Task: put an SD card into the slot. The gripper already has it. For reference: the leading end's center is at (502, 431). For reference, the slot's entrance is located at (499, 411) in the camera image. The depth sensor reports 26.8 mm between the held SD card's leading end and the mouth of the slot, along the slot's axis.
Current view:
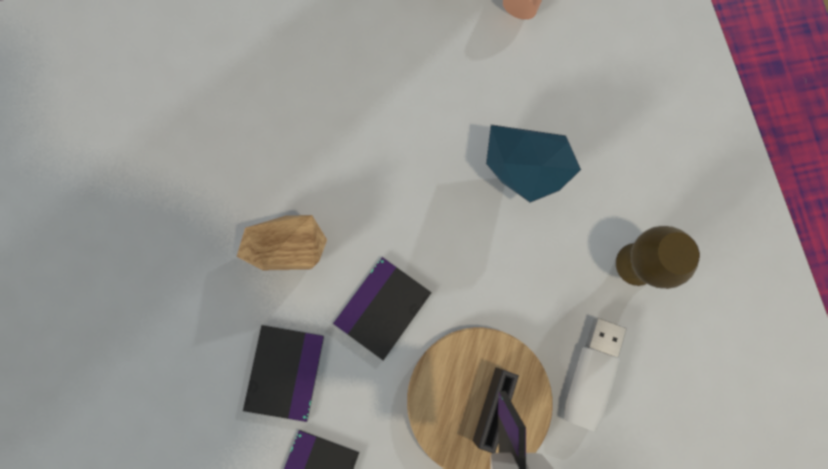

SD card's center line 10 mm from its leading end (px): (507, 443)
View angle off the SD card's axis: 21°
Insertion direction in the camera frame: [-0.06, 0.16, 0.99]
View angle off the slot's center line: 14°
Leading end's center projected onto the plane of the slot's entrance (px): (486, 417)

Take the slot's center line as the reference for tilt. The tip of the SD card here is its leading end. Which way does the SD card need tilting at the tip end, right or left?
Left

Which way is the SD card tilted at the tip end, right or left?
Right

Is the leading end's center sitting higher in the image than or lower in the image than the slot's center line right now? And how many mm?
2 mm lower

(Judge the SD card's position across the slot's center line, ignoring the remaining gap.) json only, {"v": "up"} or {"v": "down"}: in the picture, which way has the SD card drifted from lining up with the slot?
{"v": "down"}

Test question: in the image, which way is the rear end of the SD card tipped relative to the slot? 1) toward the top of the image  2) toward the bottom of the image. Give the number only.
2

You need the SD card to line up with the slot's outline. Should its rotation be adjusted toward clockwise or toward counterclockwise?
It should be adjusted toward clockwise.

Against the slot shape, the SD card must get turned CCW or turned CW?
CW
